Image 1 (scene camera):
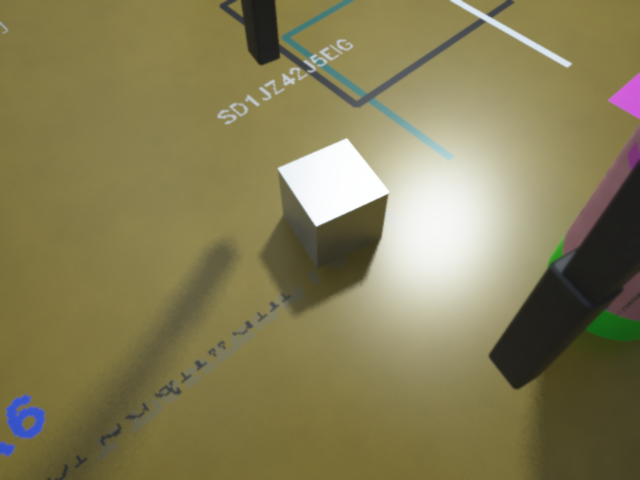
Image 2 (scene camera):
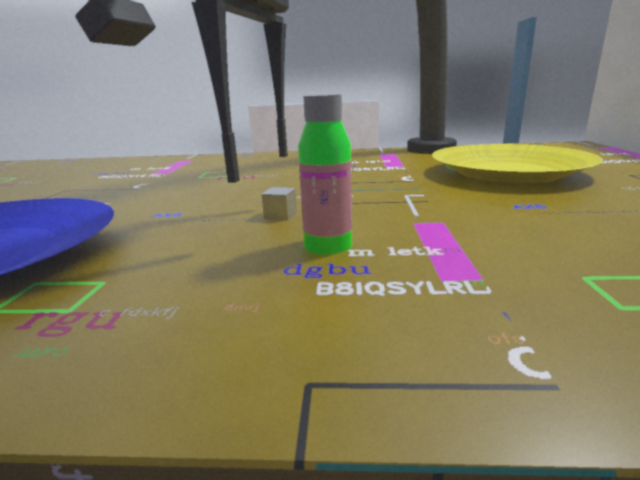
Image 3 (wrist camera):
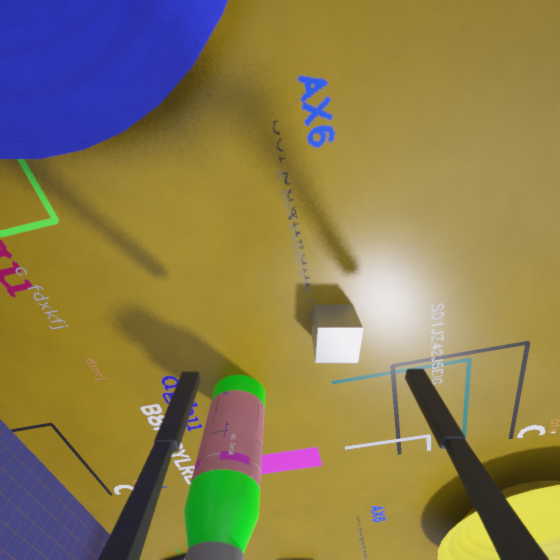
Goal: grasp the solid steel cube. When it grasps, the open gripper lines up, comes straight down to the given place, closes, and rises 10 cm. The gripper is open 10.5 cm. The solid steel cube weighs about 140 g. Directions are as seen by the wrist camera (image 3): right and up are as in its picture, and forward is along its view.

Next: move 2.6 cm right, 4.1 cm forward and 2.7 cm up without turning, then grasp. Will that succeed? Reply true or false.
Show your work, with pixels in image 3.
Open fingertips: (256, 314) and (418, 311)
Their height above the table: 0.6 cm
Way in: clear.
The fingers overlap it by 2.0 cm from their tips.
Width at the pads: 2.5 cm
Once gripped, the pads press on it head-on.
Weight: about 140 g
Center of mass: (335, 332), 1.0 cm horizontally from the middle of where it's gripped
The pads can hold that.
Answer: true

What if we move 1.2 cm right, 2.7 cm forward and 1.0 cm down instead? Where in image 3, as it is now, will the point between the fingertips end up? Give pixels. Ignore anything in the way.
(318, 377)

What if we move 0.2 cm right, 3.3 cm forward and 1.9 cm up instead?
(301, 328)
